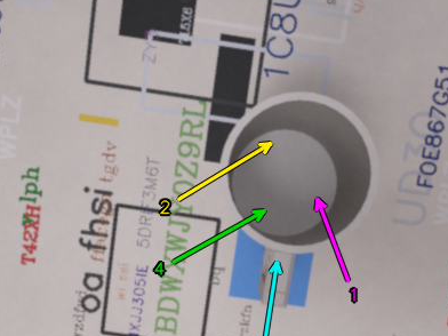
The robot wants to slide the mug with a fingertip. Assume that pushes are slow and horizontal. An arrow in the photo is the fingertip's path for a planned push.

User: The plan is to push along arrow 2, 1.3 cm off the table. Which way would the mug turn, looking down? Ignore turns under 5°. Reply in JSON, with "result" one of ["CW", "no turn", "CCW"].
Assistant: {"result": "CW"}

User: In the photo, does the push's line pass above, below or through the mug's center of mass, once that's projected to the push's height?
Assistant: Above it

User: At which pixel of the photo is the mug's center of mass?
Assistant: [287, 192]

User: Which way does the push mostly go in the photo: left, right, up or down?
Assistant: right

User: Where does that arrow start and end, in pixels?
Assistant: From [179, 199] to [270, 143]
